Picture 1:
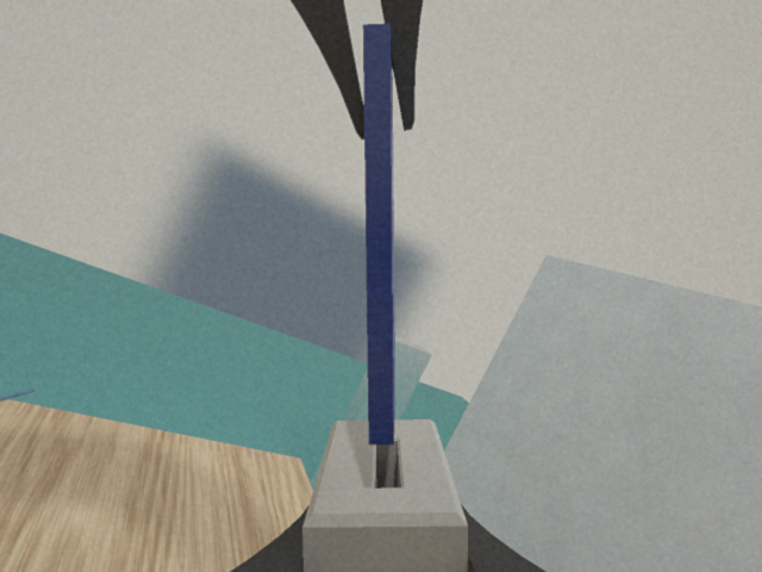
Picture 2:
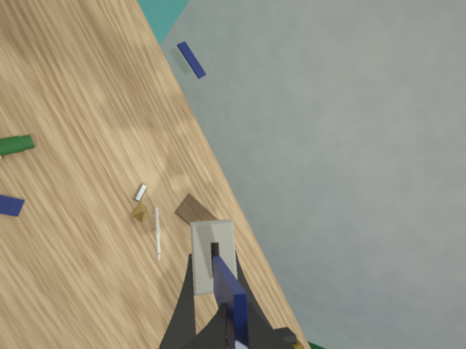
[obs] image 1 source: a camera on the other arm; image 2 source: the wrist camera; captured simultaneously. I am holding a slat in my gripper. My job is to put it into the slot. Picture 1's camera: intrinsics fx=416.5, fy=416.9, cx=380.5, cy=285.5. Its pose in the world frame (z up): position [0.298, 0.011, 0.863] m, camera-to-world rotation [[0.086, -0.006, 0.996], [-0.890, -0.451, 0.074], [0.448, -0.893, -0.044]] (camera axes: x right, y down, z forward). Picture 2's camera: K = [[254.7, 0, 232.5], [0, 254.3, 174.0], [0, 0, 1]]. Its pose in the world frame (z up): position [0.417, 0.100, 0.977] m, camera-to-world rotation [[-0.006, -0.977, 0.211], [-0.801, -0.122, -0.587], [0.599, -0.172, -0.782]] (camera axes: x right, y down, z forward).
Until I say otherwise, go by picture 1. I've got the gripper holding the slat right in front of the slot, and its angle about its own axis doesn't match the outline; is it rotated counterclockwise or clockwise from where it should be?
It's rotated 3° clockwise from where it should be.
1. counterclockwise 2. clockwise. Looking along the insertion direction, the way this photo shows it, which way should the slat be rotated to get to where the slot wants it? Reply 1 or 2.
1
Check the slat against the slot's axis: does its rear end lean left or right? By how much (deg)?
0°
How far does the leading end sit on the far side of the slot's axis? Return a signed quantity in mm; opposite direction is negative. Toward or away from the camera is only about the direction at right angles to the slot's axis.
-6.9
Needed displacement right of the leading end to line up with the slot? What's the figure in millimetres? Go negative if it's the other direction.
0.7
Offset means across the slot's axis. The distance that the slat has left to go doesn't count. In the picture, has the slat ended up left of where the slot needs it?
Yes
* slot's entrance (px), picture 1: x=387, y=459
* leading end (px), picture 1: x=383, y=422
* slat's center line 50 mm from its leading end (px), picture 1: x=381, y=189
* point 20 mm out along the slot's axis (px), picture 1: x=386, y=376
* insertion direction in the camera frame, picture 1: [0.01, 1.00, 0.07]
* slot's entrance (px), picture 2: x=215, y=259
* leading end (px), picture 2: x=216, y=274
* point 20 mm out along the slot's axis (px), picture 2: x=218, y=265
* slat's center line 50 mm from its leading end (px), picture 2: x=228, y=300
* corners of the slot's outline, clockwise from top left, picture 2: x=210, y=243, x=218, y=242, x=220, y=276, x=212, y=277
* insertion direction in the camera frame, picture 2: [-0.17, 0.15, 0.97]
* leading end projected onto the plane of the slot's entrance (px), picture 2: x=215, y=270
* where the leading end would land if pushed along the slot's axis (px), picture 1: x=384, y=475
